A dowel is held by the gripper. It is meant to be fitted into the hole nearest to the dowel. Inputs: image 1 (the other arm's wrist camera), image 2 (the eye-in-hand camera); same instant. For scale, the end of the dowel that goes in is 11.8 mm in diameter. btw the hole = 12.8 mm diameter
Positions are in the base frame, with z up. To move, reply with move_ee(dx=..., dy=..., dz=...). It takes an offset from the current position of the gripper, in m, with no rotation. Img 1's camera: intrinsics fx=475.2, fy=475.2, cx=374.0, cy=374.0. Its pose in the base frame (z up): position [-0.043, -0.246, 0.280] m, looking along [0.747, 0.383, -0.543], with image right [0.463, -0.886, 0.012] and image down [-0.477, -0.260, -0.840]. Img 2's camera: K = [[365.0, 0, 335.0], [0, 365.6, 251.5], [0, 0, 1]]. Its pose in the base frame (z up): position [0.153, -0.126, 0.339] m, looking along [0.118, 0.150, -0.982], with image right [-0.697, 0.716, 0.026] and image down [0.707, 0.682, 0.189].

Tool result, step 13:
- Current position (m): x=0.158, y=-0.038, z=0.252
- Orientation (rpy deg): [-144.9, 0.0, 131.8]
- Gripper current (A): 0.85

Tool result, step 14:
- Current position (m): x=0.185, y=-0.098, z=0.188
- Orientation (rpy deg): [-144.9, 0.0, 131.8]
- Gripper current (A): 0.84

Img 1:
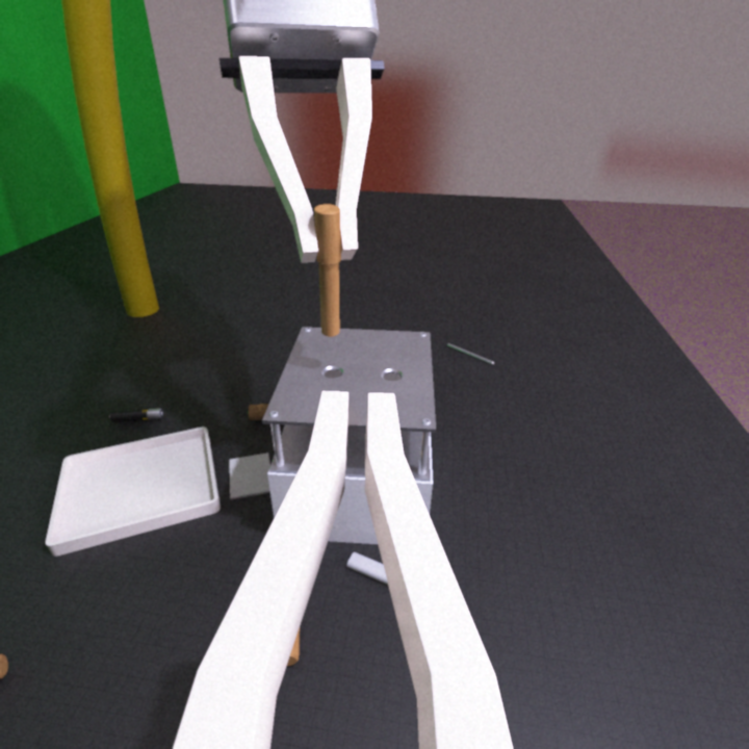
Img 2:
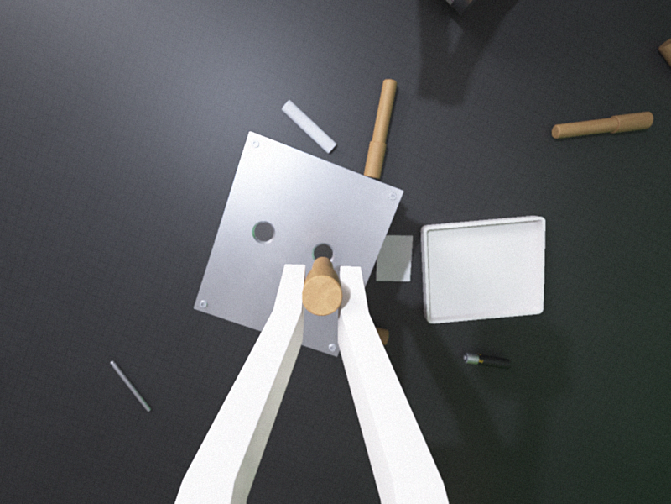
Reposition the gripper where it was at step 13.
move_ee(dx=-0.027, dy=0.060, dz=0.064)
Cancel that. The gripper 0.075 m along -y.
move_ee(dx=0.000, dy=-0.075, dz=0.000)
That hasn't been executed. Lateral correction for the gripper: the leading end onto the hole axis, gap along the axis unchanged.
move_ee(dx=-0.001, dy=-0.001, dz=0.000)
